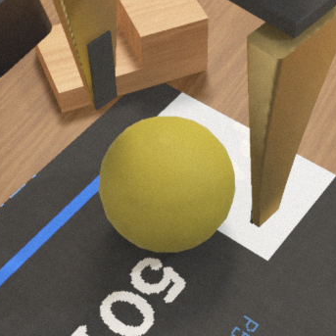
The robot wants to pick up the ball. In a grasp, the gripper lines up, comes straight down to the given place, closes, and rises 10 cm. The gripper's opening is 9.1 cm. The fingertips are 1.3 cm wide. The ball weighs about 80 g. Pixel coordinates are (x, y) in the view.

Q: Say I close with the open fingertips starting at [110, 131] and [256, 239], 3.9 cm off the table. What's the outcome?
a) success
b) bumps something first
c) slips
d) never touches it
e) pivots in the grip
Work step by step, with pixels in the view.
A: Way in: clear.
The fingers overlap it by 2.4 cm from their tips.
Width at the pads: 6.1 cm
Once gripped, the pads press on it about 10° from head-on.
Weight: about 80 g
Center of mass: [167, 183], 0.0 cm horizontally from the middle of where it's gripped
The pads can hold that.
Answer: a
